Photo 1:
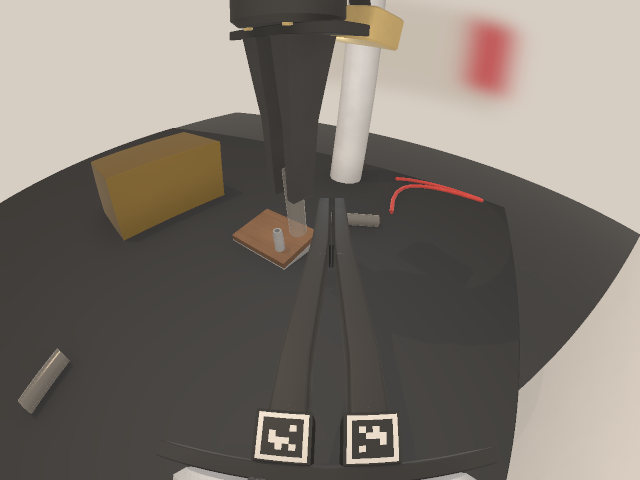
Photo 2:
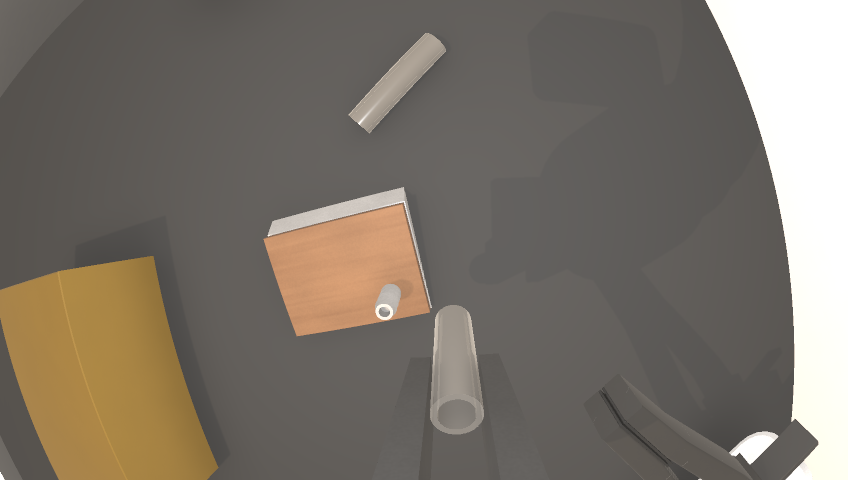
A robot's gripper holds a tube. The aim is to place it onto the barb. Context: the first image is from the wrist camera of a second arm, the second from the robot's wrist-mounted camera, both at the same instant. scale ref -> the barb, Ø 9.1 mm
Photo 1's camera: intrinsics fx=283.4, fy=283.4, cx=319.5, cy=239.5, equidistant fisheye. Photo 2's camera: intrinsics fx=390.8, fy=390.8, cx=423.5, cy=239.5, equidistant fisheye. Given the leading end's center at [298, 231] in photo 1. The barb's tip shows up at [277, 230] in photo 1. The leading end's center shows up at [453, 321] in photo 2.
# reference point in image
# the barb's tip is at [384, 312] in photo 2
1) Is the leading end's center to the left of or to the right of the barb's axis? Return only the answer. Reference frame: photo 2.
Right
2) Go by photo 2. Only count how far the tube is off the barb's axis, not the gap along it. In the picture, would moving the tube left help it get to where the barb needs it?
Yes
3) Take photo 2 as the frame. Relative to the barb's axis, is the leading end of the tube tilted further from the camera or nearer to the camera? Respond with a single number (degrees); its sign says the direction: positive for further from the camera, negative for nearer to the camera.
0
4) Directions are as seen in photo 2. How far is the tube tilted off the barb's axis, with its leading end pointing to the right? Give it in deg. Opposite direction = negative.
0
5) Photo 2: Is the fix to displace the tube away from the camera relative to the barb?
Yes
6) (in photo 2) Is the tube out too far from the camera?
No
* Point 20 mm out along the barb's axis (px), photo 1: [274, 211]
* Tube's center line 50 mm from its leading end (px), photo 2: [456, 408]
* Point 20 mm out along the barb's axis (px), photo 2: [376, 334]
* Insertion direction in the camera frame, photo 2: [0.05, -0.23, 0.97]
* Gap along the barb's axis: 14 mm
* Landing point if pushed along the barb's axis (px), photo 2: [452, 306]
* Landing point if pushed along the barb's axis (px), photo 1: [299, 245]
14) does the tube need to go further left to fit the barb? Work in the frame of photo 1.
yes
